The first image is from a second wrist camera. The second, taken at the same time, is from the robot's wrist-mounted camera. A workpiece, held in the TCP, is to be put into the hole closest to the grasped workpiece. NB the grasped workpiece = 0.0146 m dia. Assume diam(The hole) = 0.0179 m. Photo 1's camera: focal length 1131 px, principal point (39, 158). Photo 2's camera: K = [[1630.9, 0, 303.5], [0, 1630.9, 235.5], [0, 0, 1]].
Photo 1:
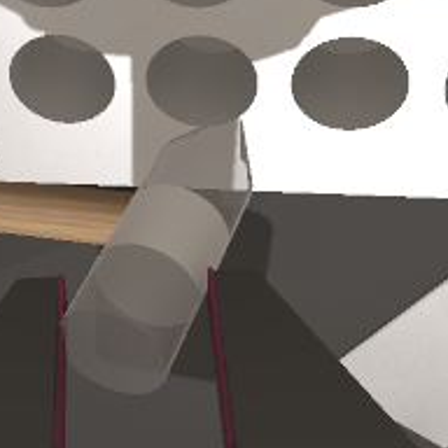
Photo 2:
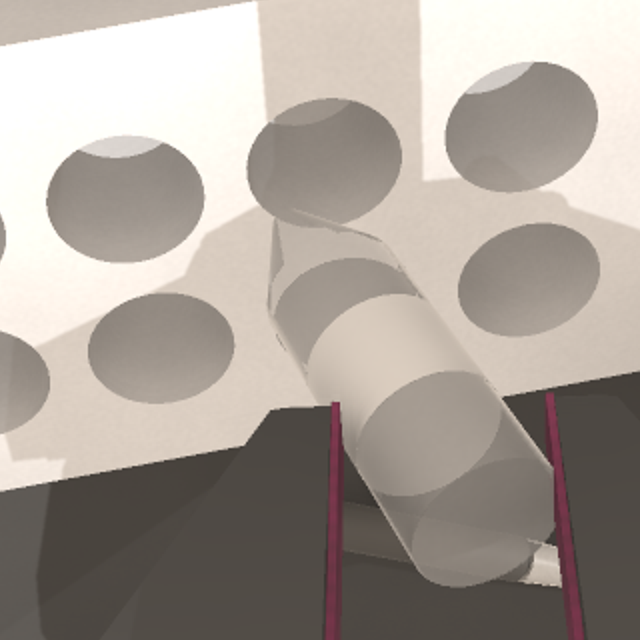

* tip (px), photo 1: (231, 122)
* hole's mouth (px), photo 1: (201, 82)
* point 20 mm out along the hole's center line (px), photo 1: (188, 161)
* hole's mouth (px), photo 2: (324, 164)
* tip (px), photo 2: (288, 223)
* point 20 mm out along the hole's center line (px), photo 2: (352, 274)
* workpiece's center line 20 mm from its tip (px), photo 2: (360, 330)
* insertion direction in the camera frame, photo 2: [-0.14, -0.60, 0.79]
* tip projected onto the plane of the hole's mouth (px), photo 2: (276, 171)
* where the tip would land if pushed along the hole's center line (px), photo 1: (236, 84)

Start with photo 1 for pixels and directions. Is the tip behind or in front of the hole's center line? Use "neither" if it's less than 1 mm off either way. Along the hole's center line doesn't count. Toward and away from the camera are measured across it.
neither

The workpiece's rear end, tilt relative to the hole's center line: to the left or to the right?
left

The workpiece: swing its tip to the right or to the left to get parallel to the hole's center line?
left

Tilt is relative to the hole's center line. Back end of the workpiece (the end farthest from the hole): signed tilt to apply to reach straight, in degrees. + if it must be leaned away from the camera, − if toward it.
-2.1°
